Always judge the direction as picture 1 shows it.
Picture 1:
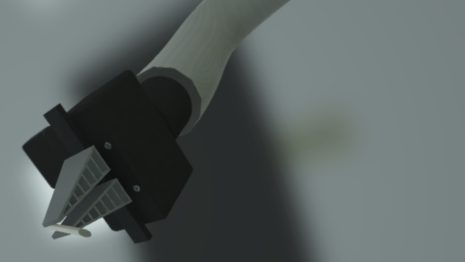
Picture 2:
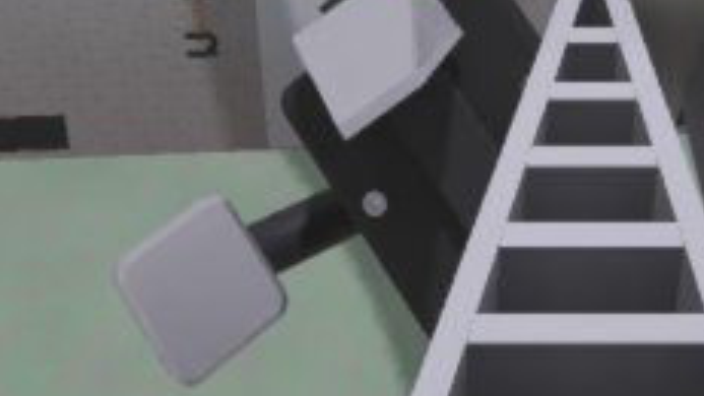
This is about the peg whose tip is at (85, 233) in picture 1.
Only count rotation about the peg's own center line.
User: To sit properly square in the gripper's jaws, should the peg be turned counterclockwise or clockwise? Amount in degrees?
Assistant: 32° clockwise

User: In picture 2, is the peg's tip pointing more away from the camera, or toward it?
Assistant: away
